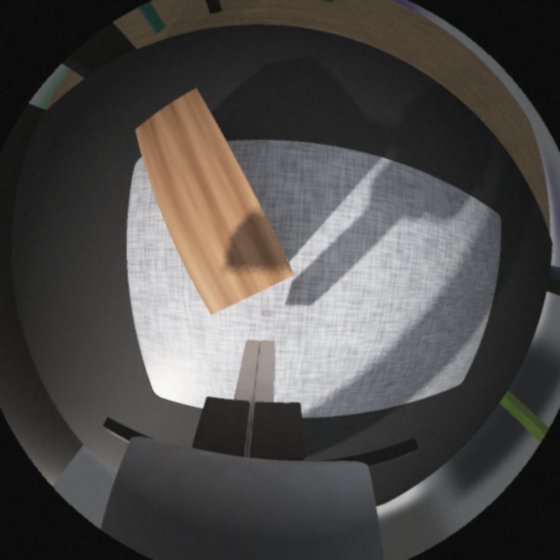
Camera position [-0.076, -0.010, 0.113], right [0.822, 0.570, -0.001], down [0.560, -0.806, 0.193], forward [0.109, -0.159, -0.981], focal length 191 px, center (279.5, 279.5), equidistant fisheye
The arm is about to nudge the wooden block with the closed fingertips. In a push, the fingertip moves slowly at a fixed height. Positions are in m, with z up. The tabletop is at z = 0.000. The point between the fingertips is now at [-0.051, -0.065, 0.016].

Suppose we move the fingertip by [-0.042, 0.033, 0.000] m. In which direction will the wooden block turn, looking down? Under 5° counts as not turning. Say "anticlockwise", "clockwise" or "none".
none

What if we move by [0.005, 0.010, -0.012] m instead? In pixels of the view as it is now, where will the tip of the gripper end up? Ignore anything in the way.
[278, 330]

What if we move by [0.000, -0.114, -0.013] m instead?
[199, 415]

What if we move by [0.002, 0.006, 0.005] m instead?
[269, 344]

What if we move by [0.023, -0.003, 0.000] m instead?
[289, 367]

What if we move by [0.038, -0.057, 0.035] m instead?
[260, 455]
